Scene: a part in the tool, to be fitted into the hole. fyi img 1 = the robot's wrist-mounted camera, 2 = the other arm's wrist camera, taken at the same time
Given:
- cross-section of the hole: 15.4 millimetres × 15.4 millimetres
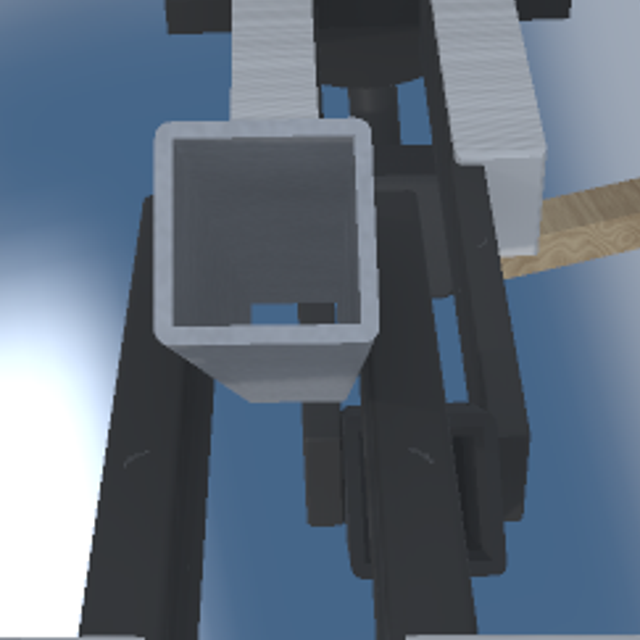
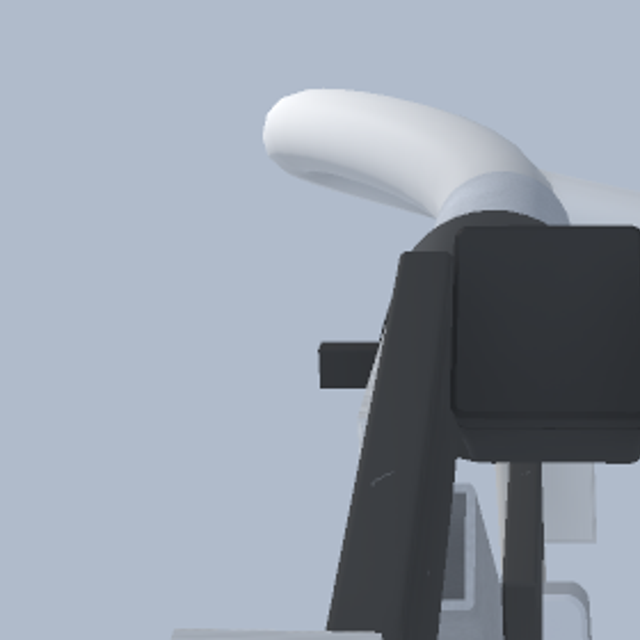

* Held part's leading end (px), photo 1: (295, 348)
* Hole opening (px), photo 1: (424, 494)
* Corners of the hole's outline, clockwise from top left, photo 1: (367, 439), (474, 436), (482, 551), (373, 553)
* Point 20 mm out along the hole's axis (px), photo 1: (435, 511)
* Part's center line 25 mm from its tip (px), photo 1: (292, 336)
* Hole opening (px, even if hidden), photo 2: (554, 374)
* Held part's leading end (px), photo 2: (414, 545)
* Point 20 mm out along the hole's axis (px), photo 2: (557, 407)
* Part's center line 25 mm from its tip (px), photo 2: (433, 583)
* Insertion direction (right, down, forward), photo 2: [-0.08, -0.48, -0.87]
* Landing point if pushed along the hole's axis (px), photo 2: (413, 543)
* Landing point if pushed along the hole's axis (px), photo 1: (295, 347)
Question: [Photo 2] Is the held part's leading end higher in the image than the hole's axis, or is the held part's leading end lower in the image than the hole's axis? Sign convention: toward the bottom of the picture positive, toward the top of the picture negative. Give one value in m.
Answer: +0.0203
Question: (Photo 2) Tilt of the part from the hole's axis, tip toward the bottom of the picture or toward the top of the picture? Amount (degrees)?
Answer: 5 degrees up
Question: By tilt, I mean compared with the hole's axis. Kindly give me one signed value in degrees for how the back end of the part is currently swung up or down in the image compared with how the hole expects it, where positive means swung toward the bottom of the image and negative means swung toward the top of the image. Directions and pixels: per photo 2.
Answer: +5°
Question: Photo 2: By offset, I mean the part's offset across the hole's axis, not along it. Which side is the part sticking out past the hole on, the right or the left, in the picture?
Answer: left
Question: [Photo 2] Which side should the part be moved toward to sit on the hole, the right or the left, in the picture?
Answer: right
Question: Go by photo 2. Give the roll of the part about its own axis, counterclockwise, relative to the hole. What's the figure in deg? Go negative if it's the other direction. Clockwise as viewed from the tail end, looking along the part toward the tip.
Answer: -1
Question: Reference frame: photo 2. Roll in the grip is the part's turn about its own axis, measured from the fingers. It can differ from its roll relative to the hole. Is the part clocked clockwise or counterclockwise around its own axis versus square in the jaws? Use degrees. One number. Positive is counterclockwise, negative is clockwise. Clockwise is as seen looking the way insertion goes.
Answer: 0
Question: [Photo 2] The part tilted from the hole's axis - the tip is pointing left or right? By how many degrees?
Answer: 0 degrees
